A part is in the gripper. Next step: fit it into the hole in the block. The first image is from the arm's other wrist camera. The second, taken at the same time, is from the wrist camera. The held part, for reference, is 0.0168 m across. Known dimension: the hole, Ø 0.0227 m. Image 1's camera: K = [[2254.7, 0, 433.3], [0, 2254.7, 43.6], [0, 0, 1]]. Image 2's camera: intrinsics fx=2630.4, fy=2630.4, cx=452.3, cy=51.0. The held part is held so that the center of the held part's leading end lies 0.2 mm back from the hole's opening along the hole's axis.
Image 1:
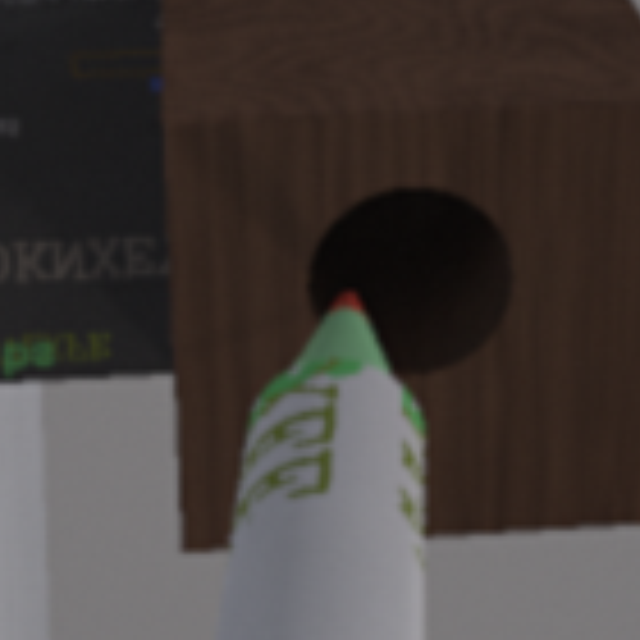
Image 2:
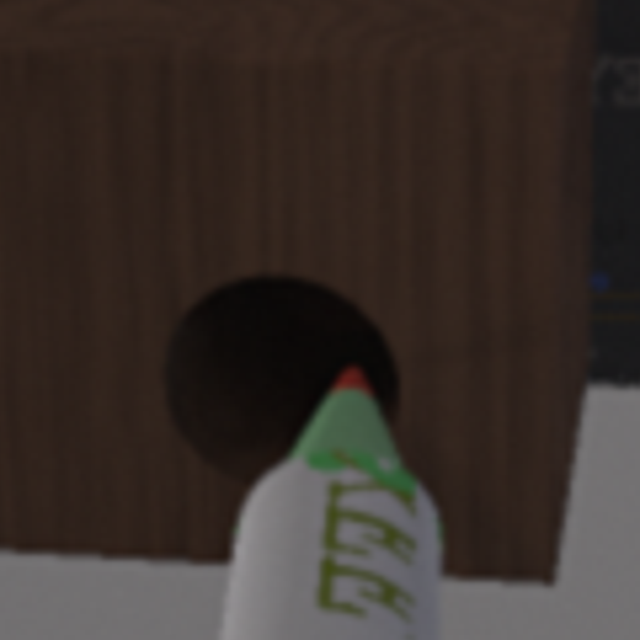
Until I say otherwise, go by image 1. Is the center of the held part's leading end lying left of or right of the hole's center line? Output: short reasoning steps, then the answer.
Leading end at (348, 298), hole at (410, 282)
Gap along the axis ≈ 0.2 mm
Pushed straight in, it lands at (347, 297)
Its miss has a component of 64.9 px left
Scale that way ≈ 9.2 px/mm
Offset = 64.9 / 9.2 = 7.1 mm
=> left

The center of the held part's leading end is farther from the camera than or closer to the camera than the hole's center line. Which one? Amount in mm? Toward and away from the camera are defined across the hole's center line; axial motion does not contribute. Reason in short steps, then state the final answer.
Image 1: leading end at (348, 298), hole at (410, 282)
Image 2: leading end at (353, 376), hole at (281, 385)
Let g be the gap along the axis, d the offset away from image 1's camera, and s the offset to the right in image 1
s ≈ -7.1 mm
In image 1 it looks 0.0 mm out along the axis: 0.43 g + 0.9 d + 0.03 s = 0.0
In image 2 it looks -3.3 mm out along the axis: 0.46 g - 0.75 d + 0.47 s = -3.3
Solving: g = 0.3 mm, d = 0.1 mm
=> 0.1 mm farther
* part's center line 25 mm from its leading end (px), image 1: (338, 407)
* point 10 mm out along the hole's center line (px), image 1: (421, 322)
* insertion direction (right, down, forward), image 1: [-0.12, -0.32, 0.94]
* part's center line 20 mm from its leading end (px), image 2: (344, 477)
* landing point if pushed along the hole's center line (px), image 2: (353, 375)

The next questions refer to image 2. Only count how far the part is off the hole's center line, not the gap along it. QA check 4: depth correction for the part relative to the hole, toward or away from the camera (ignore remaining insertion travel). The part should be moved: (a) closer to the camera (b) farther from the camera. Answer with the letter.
b

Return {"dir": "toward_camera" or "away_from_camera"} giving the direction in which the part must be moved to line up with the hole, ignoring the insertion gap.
{"dir": "away_from_camera"}
